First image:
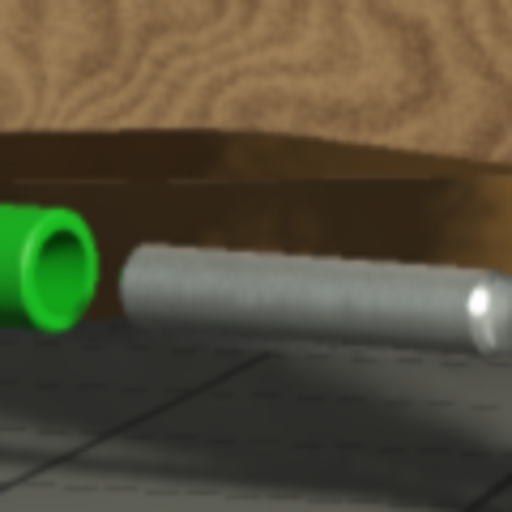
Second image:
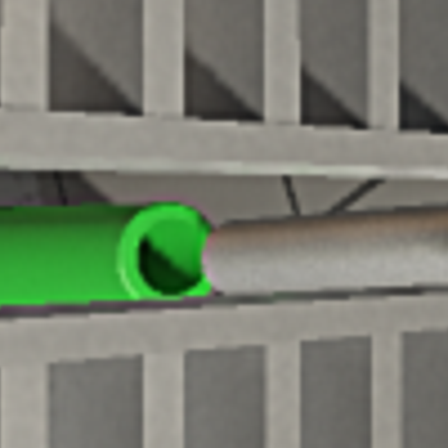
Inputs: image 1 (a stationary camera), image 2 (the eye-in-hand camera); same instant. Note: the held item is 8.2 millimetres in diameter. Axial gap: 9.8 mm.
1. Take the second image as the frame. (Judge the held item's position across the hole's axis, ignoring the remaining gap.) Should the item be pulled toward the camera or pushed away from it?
pulled

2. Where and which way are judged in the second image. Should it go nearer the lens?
Yes
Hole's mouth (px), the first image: [61, 271]
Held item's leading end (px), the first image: [138, 285]
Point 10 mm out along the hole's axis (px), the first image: [141, 278]
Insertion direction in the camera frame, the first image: [-0.79, -0.07, 0.61]
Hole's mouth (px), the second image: [173, 257]
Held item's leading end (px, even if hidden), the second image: [232, 258]
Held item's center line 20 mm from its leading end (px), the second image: [352, 251]
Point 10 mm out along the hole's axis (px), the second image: [228, 257]
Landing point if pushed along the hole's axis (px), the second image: [178, 258]
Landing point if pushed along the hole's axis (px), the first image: [60, 278]
